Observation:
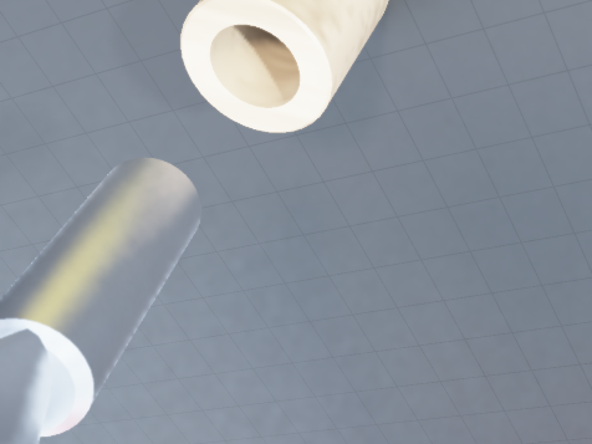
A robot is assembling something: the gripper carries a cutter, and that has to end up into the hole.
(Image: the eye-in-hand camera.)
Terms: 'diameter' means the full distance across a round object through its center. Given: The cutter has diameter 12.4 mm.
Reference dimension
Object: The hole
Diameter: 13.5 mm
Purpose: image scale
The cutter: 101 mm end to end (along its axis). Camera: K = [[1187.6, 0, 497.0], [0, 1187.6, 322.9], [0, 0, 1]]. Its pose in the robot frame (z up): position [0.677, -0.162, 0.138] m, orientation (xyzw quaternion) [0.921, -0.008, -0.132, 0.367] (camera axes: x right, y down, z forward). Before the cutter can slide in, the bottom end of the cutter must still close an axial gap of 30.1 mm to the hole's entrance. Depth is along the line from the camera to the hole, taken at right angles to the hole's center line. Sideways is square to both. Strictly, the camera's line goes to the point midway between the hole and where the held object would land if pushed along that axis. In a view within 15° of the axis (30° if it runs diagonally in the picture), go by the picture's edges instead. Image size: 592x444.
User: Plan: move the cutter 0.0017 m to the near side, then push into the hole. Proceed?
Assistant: Not yet. Tilt the cutter's back end 21 degrees to the far side, pivoting on its leading end. Then make that move, and slide it straight in.
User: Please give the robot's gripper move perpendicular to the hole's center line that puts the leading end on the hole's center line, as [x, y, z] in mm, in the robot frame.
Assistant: [1.5, 1.0, 0.0]
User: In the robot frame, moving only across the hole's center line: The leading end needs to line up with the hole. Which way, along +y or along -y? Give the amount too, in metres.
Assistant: +y, 0.0010 m
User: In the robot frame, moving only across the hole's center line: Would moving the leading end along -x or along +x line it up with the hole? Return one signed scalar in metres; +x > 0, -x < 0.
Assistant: 0.0015
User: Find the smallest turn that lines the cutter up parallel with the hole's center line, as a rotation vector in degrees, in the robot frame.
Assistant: [16, -15, 0]
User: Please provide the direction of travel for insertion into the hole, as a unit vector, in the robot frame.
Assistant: [0.00, 0.00, -1.00]
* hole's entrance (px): (254, 67)
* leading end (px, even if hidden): (153, 201)
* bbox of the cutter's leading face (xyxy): [113, 163, 193, 238]
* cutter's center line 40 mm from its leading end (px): (40, 357)
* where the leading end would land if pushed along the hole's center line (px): (246, 72)
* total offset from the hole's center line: 0.0018 m
